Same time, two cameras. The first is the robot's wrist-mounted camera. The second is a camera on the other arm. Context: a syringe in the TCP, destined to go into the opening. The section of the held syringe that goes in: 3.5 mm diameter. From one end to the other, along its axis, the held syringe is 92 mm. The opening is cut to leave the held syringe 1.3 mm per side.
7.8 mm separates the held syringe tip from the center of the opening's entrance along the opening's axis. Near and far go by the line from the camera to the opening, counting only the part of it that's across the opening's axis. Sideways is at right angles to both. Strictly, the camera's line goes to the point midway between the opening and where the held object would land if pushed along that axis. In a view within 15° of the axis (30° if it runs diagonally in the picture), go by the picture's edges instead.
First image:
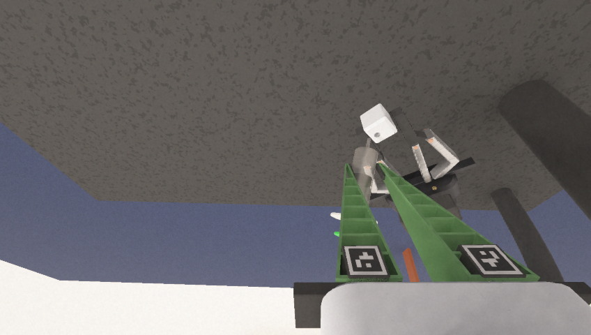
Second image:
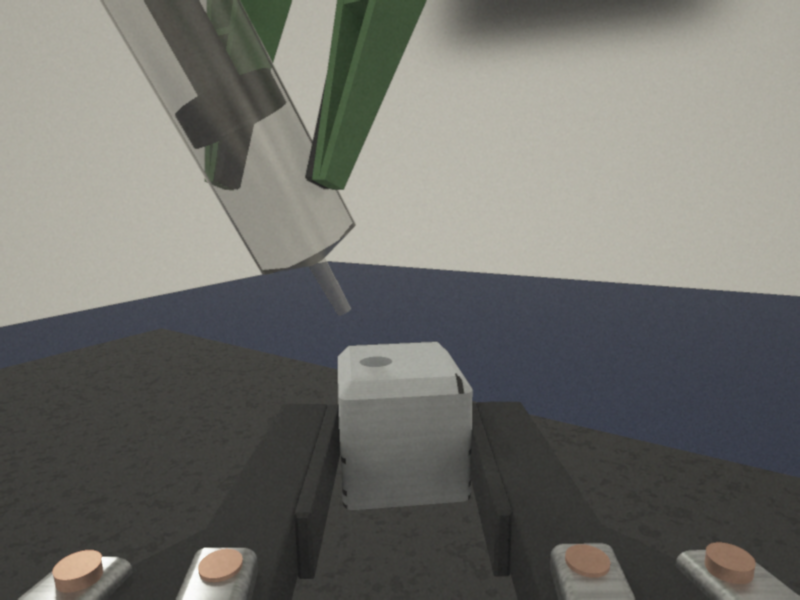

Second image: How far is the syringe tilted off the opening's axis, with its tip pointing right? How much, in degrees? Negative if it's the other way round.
25.7
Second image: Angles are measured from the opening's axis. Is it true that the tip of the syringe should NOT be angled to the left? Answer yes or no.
no
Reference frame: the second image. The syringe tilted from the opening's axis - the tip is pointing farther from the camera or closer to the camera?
Farther
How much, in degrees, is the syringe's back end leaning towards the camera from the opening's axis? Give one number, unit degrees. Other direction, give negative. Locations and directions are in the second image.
4.8
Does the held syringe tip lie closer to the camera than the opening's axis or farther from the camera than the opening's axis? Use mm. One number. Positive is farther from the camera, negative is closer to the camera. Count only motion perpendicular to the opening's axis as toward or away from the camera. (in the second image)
8.1
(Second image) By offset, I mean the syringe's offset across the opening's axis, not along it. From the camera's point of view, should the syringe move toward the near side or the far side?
Toward the near side.
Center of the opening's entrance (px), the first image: (377, 134)
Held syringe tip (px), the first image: (369, 138)
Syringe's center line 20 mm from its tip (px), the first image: (365, 157)
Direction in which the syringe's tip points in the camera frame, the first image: [0.28, -0.90, 0.33]
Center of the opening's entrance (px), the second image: (375, 361)
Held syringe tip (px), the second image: (344, 311)
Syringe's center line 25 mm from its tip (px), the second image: (280, 196)
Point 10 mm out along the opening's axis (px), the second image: (374, 309)
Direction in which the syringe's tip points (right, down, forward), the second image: [0.44, 0.85, 0.30]
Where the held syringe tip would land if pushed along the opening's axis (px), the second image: (345, 349)
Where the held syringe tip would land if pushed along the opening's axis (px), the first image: (367, 133)
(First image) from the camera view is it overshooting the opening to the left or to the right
to the left
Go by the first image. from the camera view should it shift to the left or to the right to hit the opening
to the right
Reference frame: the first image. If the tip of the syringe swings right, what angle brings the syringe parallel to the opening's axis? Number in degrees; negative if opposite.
-23.3
